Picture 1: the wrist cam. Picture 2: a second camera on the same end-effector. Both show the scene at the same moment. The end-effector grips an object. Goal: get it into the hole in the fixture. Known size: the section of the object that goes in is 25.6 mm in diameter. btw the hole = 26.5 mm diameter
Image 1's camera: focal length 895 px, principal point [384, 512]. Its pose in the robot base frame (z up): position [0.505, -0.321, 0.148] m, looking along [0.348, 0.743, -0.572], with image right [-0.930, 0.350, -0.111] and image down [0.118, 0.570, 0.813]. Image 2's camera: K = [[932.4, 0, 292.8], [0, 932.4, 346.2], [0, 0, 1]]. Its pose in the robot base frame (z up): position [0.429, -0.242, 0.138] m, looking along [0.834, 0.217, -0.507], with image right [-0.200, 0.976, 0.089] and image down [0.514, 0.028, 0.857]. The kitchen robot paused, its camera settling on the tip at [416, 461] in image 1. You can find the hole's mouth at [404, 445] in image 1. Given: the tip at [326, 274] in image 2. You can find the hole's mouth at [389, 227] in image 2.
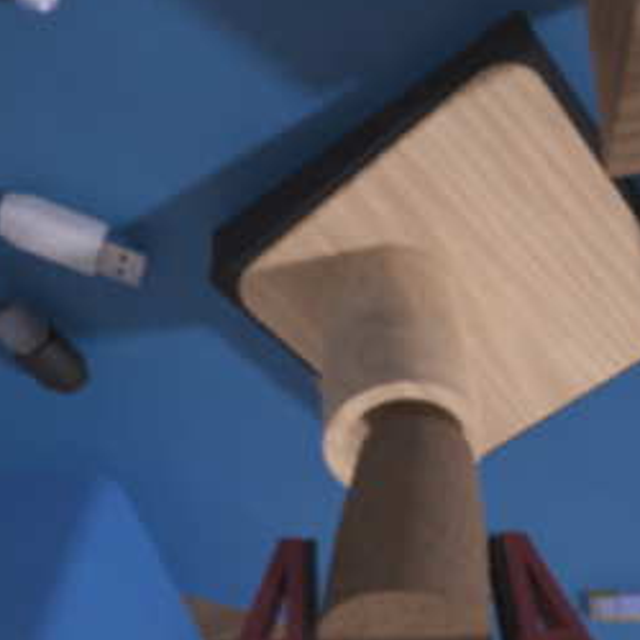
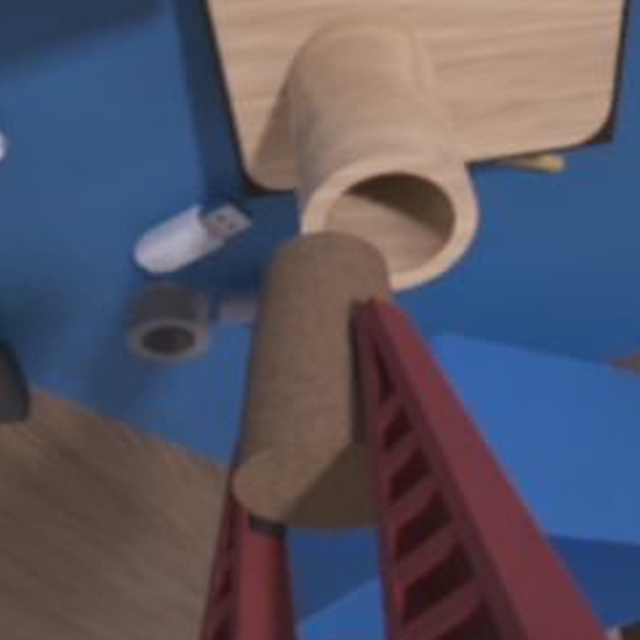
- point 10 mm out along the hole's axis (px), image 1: [408, 478]
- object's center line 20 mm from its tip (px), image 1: [411, 541]
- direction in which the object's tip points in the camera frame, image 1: [0.07, -0.72, 0.70]
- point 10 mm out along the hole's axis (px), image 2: [395, 260]
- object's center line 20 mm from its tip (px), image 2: [325, 367]
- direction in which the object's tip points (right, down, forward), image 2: [0.02, -0.79, 0.61]
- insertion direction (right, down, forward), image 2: [-0.06, -0.73, 0.68]
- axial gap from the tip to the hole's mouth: 22.9 mm
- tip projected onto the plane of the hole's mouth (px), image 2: [316, 192]
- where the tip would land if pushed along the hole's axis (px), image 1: [406, 382]
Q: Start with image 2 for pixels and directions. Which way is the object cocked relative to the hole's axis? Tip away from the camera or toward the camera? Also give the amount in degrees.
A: 4.8° toward
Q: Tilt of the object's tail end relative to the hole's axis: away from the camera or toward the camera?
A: away
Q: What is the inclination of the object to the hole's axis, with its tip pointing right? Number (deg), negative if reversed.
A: 5.6
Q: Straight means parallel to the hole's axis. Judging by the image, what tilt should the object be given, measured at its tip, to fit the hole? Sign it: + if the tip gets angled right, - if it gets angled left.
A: -5.6°
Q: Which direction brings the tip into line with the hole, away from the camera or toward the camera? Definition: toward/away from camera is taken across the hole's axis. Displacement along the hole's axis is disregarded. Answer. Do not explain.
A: away
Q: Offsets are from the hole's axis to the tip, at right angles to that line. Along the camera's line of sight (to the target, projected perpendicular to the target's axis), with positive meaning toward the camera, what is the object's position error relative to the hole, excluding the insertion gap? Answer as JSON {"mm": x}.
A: {"mm": 11.4}
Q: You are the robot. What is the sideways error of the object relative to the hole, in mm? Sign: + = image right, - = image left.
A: -12.8 mm
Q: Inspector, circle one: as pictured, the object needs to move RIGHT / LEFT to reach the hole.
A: Right
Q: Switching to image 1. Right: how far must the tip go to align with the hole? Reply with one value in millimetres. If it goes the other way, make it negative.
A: -2.0
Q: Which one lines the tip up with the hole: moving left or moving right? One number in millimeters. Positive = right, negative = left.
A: -2.0
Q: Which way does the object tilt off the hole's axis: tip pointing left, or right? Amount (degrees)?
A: 7.1° right
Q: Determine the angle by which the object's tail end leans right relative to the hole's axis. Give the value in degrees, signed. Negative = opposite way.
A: -7.1
